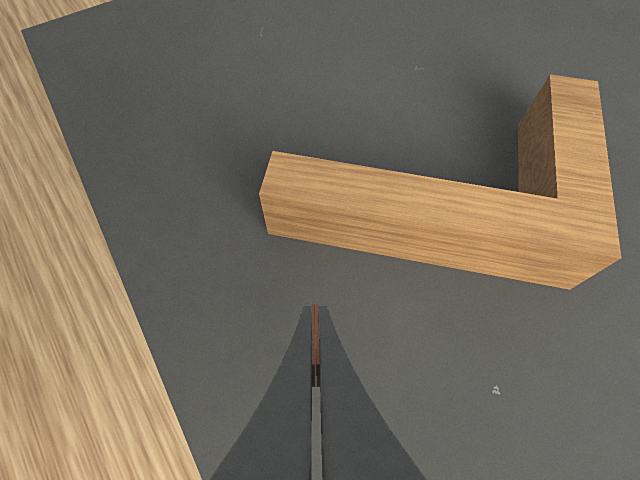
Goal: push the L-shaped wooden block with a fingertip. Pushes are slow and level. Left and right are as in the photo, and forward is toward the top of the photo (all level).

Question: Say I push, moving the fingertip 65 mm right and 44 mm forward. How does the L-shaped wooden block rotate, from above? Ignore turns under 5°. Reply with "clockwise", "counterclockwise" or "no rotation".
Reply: no rotation

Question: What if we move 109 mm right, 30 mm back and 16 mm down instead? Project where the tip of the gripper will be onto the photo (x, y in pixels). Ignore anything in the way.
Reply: (634, 414)

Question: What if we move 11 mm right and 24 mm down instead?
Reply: (343, 330)

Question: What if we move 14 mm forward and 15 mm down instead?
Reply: (315, 289)

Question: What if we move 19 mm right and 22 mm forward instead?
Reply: (369, 254)

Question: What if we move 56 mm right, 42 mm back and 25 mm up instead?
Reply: (546, 454)

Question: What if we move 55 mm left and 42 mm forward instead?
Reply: (171, 205)

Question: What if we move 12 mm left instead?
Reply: (279, 313)

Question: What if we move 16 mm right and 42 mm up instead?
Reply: (377, 267)
